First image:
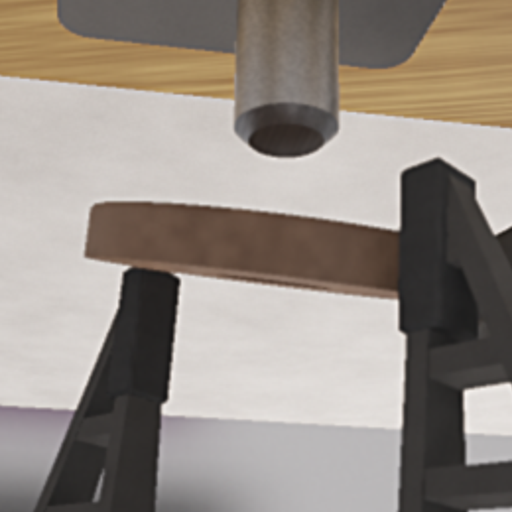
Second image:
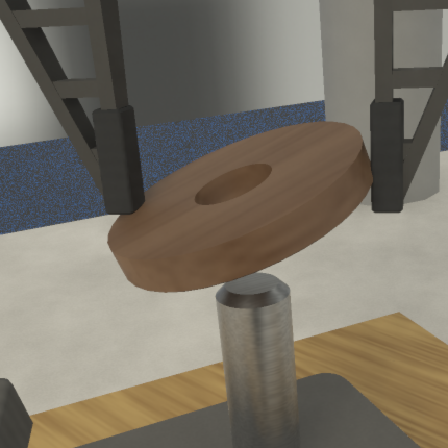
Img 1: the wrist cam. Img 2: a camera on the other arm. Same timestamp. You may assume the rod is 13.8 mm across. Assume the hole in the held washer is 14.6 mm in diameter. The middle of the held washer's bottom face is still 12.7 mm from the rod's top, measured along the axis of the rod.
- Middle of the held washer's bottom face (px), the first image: (279, 230)
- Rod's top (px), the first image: (286, 141)
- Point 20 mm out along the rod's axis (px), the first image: (284, 287)
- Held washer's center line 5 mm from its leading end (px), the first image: (274, 270)
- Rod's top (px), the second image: (251, 283)
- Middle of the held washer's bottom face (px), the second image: (247, 215)
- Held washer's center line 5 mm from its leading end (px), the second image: (236, 190)
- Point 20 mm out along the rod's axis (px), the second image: (242, 177)
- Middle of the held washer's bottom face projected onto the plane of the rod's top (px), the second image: (253, 280)
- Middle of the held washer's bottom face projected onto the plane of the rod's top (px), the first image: (281, 139)
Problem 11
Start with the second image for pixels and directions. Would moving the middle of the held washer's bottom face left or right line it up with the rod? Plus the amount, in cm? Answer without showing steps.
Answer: Left, 0.03 cm
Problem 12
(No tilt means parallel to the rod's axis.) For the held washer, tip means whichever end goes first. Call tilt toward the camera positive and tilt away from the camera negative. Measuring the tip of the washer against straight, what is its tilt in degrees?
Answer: -4°
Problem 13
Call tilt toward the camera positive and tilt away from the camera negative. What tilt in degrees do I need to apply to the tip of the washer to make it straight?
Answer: +4°
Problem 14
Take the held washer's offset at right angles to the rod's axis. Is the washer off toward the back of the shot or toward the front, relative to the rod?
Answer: Toward the back
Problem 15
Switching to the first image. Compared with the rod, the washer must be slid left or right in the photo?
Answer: Right
